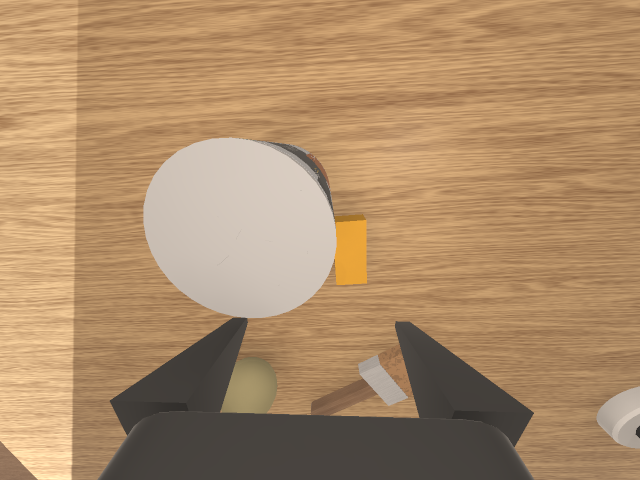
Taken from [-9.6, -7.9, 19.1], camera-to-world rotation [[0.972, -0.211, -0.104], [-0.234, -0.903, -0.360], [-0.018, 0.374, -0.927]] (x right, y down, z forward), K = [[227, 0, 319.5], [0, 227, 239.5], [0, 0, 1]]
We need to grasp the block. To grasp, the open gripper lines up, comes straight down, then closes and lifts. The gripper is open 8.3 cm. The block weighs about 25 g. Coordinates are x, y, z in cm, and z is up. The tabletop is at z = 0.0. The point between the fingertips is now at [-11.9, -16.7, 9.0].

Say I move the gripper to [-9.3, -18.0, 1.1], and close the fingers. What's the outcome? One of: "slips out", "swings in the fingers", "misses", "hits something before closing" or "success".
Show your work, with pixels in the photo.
Open fingertips: [307, 264] and [400, 266]
Their height above the table: 1.1 cm
Way in: clear.
The fingers overlap it by 0.6 cm from their tips.
Width at the pads: 2.7 cm
Once gripped, the pads press on it about 5° from head-on.
Weight: about 25 g
Center of mass: [349, 250], 1.4 cm horizontally from the middle of where it's gripped
The pads can hold that.
Answer: success

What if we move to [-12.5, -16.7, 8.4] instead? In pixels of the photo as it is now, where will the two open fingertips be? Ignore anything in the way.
[241, 314] and [382, 317]

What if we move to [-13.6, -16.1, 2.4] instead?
[250, 263] and [349, 265]

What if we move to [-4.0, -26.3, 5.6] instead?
[391, 365] and [493, 368]

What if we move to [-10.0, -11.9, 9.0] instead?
[248, 236] and [422, 239]

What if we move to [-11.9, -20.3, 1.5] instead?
[286, 294] and [376, 296]

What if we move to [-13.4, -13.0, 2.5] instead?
[238, 228] and [345, 230]

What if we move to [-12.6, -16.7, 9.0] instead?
[235, 322] and [381, 325]
